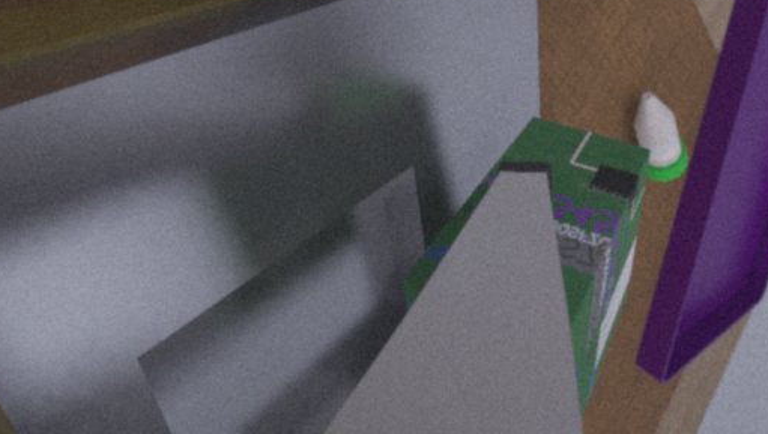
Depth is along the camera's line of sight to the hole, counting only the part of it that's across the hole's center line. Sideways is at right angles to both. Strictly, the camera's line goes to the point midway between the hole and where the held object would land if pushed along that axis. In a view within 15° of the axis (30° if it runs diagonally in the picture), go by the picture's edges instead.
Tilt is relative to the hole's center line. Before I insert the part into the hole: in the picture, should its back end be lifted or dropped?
Dropped

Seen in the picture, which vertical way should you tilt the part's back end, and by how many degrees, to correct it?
Down, 4°

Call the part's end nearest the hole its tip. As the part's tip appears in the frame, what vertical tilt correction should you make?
Tip tilted up

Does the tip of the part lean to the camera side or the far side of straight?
It leans to the camera side, by 9°.

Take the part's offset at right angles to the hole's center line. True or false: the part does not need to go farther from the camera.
True

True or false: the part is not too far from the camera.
False

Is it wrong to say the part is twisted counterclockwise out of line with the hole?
No

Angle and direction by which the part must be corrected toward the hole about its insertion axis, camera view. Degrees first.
4° clockwise

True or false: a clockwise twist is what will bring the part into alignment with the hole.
True

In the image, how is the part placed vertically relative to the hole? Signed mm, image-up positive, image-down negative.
+27.7 mm

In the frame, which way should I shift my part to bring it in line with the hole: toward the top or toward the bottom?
bottom

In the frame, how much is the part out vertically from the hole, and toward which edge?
27.7 mm, toward the top edge
